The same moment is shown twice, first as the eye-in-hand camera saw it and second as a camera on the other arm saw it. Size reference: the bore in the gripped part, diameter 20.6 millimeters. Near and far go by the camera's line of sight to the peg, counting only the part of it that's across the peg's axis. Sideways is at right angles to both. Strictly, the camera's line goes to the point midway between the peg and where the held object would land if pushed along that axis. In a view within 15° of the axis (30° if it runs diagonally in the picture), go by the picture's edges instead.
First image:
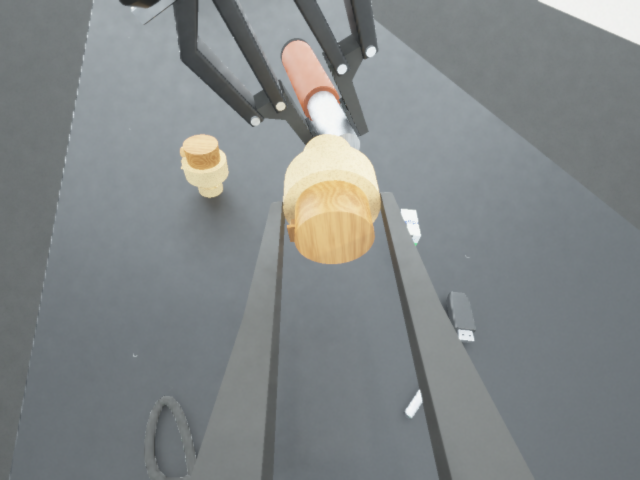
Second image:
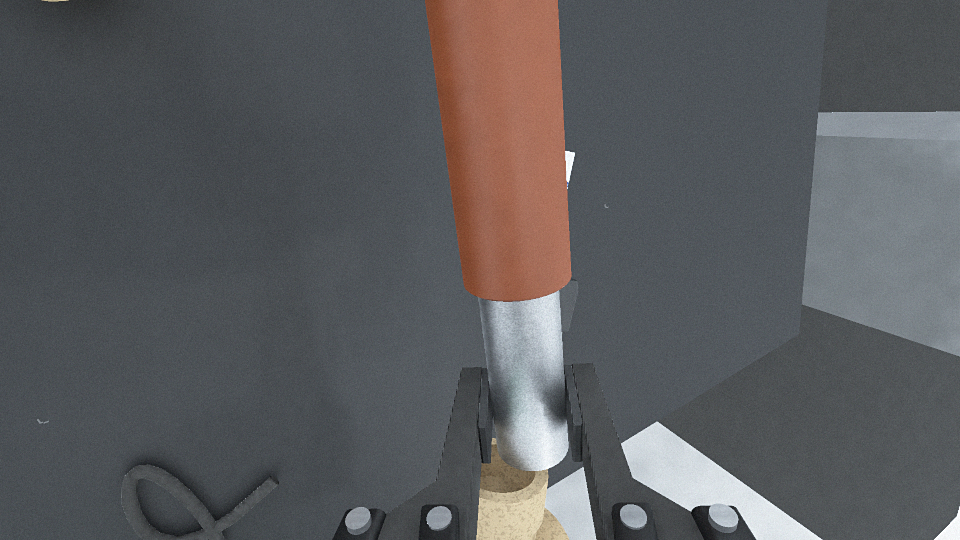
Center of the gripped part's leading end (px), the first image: (327, 155)
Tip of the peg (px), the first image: (343, 148)
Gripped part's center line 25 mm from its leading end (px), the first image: (329, 183)
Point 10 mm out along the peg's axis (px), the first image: (349, 159)
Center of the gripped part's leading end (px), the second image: (497, 466)
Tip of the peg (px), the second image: (532, 444)
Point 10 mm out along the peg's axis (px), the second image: (535, 472)
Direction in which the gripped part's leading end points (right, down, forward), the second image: [0.08, -0.97, -0.23]
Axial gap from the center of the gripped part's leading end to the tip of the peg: 3.2 mm
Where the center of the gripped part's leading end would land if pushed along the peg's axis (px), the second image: (496, 457)
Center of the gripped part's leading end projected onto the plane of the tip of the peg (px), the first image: (326, 152)
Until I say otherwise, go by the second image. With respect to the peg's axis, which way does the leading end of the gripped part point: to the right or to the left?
Right
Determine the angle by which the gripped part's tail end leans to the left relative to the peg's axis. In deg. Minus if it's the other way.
11
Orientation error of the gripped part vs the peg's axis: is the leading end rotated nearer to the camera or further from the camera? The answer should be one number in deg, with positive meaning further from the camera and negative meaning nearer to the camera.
7
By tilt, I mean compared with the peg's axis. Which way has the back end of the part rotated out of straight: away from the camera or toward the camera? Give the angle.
Toward the camera, 7°
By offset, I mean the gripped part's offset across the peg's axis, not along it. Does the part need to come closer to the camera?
No.
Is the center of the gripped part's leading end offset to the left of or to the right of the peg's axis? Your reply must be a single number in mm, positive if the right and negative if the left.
-10.1
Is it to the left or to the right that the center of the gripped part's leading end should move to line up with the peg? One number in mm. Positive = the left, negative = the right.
-10.1
